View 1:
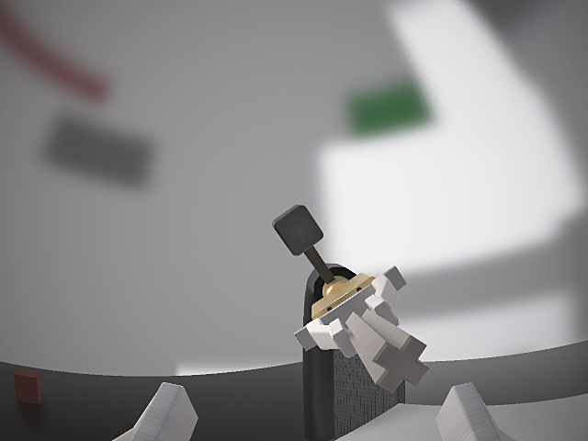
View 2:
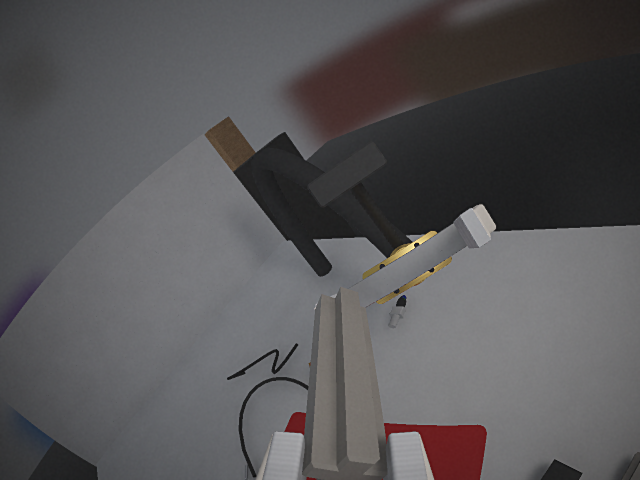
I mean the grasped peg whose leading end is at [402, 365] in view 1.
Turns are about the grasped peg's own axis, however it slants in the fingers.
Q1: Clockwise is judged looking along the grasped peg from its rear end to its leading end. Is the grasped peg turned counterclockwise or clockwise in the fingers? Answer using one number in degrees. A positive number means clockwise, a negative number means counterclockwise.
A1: 22.1
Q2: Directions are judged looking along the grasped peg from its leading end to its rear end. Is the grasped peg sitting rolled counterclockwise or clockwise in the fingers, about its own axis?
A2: counterclockwise
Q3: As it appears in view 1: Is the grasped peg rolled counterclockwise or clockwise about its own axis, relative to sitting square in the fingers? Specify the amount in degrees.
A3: counterclockwise, 22.1°
